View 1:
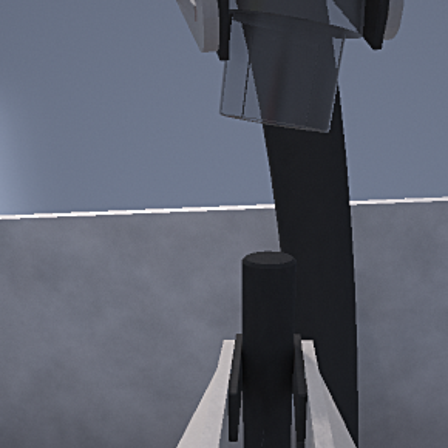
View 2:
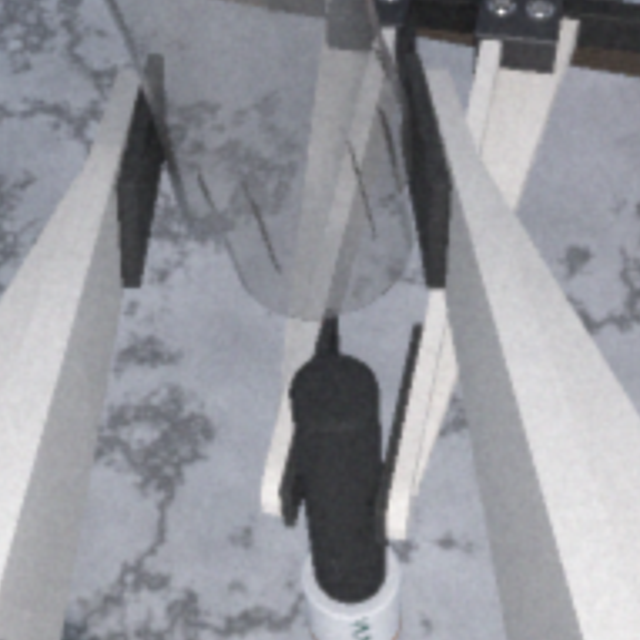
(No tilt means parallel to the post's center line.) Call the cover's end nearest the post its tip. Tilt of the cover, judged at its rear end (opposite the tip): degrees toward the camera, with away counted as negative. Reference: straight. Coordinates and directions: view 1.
-2°
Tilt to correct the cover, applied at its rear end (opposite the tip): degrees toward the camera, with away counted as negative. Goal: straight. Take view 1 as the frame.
2°
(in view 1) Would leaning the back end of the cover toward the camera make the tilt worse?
No
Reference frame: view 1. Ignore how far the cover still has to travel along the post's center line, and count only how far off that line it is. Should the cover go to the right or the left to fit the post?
It should go to the left.
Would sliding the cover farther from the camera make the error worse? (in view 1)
No
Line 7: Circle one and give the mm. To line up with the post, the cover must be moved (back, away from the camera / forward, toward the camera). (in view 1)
Back, away from the camera, 3.8 mm
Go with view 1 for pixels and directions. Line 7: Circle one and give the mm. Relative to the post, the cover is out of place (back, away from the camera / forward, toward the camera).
Forward, toward the camera, 3.8 mm
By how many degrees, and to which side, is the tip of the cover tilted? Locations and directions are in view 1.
8° to the left
